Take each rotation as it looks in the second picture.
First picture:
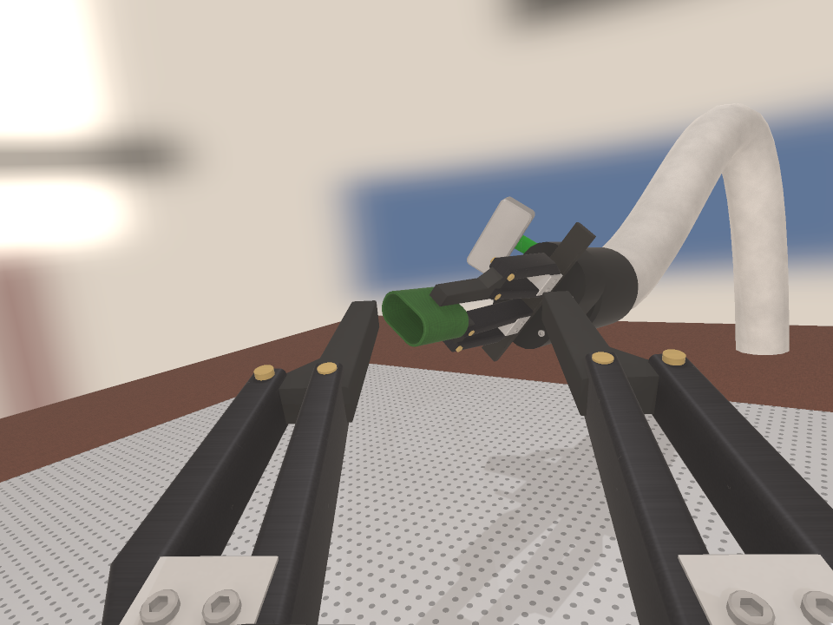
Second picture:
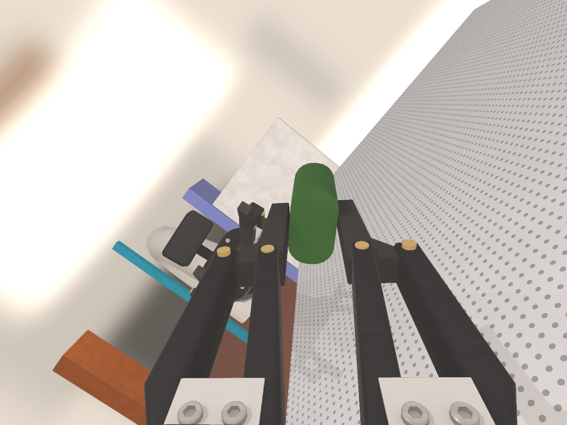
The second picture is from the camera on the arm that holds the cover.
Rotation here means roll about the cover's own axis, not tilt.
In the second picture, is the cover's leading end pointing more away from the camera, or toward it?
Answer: away
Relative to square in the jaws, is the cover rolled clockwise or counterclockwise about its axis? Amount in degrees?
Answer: clockwise, 7°
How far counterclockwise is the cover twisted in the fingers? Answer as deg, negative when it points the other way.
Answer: -7
